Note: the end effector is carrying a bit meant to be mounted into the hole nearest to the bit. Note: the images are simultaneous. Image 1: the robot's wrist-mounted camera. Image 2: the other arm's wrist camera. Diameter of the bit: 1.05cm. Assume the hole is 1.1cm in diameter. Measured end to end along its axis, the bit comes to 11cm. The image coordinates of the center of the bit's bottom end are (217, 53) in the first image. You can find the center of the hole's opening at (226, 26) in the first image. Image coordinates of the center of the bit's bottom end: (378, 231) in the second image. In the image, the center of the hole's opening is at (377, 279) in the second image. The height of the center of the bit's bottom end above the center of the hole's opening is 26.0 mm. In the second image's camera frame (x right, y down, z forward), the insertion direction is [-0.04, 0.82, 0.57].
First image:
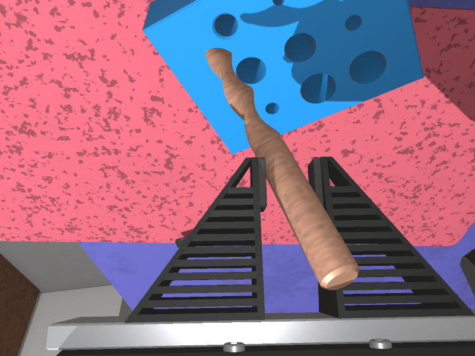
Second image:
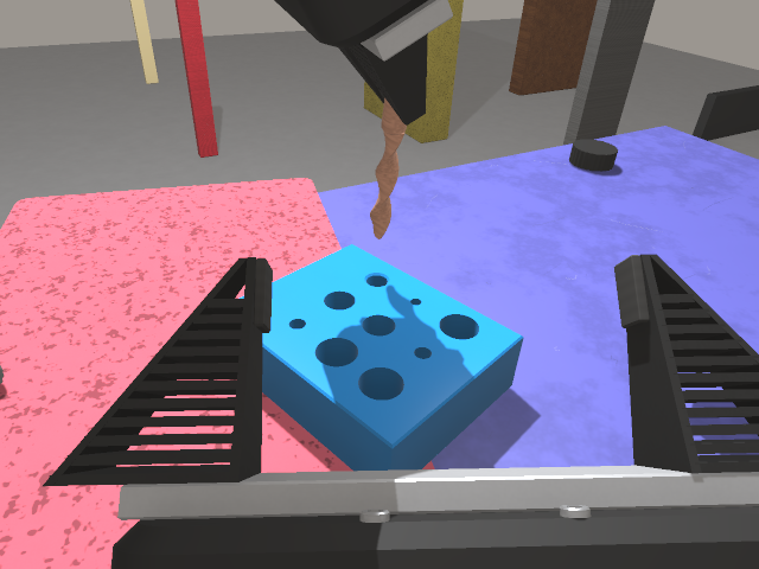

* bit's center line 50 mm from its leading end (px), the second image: (390, 150)
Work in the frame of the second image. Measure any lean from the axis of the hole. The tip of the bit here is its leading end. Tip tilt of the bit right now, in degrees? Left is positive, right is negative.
+4°
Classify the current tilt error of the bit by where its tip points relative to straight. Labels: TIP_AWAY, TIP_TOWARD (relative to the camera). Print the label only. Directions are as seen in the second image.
TIP_AWAY
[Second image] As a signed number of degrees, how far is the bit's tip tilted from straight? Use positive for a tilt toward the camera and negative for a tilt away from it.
-16°
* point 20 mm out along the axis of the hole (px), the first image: (226, 47)
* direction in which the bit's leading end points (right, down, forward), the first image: [-0.31, -0.70, 0.64]
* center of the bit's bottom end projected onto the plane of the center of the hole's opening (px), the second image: (376, 275)
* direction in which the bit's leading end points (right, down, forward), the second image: [-0.11, 0.63, 0.77]
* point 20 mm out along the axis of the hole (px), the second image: (378, 246)
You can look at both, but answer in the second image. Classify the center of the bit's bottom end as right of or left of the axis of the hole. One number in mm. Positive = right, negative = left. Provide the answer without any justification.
-0.6
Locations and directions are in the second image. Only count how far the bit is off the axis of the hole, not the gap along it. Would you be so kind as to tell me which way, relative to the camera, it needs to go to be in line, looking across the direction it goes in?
Toward the camera
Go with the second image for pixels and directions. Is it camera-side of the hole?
No.
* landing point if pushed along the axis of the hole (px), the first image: (217, 24)
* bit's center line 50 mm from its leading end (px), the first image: (257, 127)
